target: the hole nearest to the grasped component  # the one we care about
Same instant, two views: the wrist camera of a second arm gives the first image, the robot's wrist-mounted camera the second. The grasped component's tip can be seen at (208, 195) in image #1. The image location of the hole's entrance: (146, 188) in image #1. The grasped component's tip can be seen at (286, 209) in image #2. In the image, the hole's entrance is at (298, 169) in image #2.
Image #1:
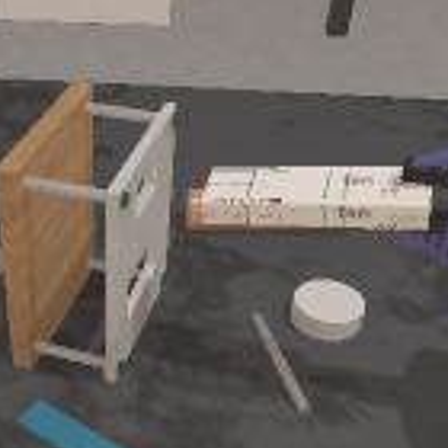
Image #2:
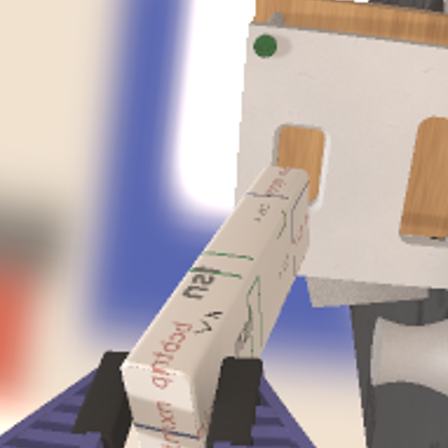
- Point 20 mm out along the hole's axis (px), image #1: (193, 196)
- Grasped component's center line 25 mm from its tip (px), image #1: (270, 195)
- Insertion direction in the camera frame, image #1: [-0.93, -0.22, 0.30]
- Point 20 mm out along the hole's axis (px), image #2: (295, 199)
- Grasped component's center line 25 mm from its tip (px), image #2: (260, 255)
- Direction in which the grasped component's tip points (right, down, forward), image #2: [0.16, -0.36, 0.92]
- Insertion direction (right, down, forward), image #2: [-0.02, -0.39, 0.92]
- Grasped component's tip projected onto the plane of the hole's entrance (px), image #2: (292, 169)
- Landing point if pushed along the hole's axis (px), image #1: (146, 184)
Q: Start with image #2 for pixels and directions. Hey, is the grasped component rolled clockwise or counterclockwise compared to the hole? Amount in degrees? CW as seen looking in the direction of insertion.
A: 7 degrees counterclockwise
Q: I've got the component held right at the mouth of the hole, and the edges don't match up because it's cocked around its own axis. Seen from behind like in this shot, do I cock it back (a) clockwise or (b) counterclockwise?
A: a
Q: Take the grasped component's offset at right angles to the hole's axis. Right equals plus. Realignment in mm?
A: 2.0 mm
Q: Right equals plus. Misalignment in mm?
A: -2.0 mm
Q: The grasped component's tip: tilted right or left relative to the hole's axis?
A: Right
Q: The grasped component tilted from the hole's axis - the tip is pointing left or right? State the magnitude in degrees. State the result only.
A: 11 degrees right
